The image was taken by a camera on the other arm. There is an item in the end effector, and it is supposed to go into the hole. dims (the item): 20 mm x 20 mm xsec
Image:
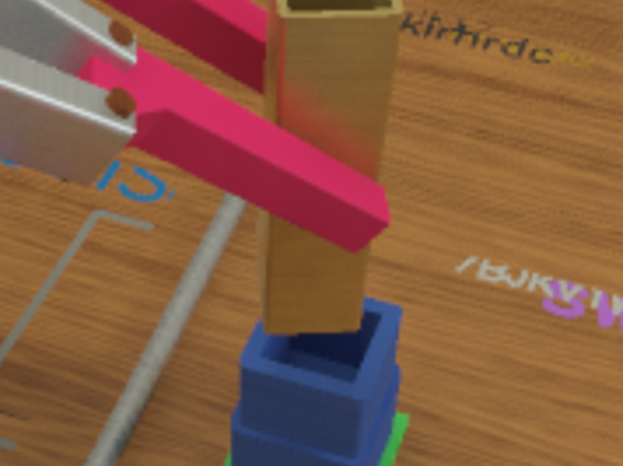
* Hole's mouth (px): (321, 335)
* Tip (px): (306, 298)
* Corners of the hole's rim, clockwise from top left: (291, 290), (382, 314), (353, 383), (259, 357)
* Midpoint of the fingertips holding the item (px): (358, 162)
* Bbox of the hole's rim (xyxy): [259, 290, 382, 383]
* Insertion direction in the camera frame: [0.02, 0.59, 0.81]
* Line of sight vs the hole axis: 42°
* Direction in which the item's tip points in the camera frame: [0.00, 0.61, 0.79]
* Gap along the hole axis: 16.4 mm
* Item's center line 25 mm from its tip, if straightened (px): (312, 207)
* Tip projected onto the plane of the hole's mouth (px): (303, 351)

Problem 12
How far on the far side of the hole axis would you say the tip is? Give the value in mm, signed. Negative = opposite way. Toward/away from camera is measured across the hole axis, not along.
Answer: -4.9

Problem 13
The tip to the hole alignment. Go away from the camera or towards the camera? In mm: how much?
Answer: 4.9 mm away

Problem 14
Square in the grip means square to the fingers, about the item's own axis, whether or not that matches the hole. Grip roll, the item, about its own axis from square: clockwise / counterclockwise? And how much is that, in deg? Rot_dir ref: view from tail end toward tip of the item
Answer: 0°

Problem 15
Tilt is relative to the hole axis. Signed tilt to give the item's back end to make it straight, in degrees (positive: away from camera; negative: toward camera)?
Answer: -2°

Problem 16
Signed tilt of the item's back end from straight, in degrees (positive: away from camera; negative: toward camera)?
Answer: +2°

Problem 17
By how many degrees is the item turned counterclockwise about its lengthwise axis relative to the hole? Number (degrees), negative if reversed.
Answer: 25

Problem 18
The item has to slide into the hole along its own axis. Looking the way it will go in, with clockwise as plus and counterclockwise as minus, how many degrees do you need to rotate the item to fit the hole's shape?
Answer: +25°

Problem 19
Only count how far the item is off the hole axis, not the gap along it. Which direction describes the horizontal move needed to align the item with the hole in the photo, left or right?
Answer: Right

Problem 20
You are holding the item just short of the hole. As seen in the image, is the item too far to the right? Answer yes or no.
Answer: No
